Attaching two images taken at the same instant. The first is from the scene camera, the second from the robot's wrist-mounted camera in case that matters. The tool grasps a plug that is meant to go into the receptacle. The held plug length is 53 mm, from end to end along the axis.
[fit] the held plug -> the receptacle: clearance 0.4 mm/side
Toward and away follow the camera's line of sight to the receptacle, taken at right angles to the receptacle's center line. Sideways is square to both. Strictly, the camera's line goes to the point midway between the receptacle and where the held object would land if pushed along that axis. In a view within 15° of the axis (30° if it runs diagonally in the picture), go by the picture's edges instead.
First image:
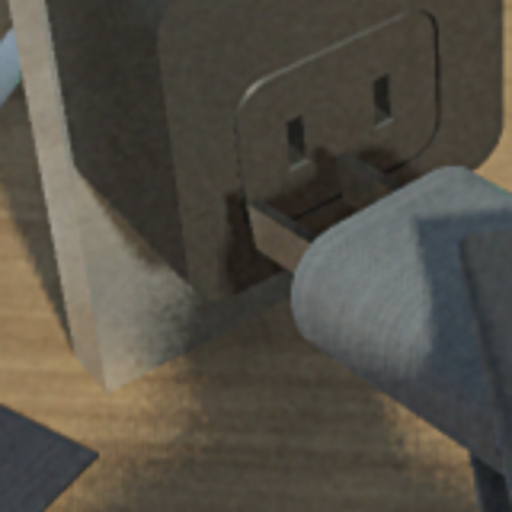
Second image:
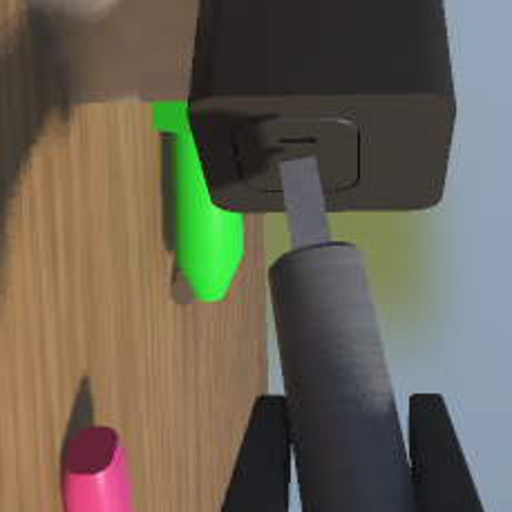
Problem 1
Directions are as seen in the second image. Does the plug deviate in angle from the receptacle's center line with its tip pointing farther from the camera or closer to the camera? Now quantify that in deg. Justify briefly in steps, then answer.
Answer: If it were straight, the plug would be seen about 64° from end-on
It's seen about 67° from end-on
Its back end leans 67 - 64 = 3° farther from the camera, so its tip points closer to the camera
Final answer: closer, 3 degrees

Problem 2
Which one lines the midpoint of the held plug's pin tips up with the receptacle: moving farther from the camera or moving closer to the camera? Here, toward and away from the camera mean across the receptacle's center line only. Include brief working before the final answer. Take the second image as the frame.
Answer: The second image: tip at [298, 173], receptacle at [297, 157]
The first image: tip at [299, 198], receptacle at [341, 121]
Let g be the gap along the axis, d the offset away from the second image's camera, and s the offset to the right in the second image
s ≈ 0.1 mm
In the second image it looks 2.7 mm out along the axis: 0.89 g + 0.45 d = 2.7
In the first image it looks 10.0 mm across the axis (down is positive): -0.81 d - 0.59 s = 10.0
Solving: g = 9.3 mm, d = -12.4 mm
Final answer: farther

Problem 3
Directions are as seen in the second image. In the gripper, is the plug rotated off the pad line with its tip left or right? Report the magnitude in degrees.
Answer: left, 11 degrees

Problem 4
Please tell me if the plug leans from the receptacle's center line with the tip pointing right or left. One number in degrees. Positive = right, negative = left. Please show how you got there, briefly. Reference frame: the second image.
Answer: Tip at [298, 173]
30 mm back along its center line: [331, 358]
If it were straight, that would be at [295, 360]
The difference has a component of 36.1 px right
At about 6.51 px/mm, that's 36.1 / 6.51 = 5.5 mm
Its back end leans asin(5.5 / 30) = 11° that way, so its tip points left
Final answer: -11
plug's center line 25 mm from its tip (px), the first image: [432, 280]
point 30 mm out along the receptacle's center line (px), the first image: [492, 254]
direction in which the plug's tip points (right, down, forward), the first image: [-0.64, -0.37, 0.67]
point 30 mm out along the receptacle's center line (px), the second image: [295, 322]
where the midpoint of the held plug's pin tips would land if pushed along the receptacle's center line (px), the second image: [299, 126]
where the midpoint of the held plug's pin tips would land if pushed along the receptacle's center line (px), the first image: [255, 157]

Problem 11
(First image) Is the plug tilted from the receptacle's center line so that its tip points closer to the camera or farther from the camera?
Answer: farther
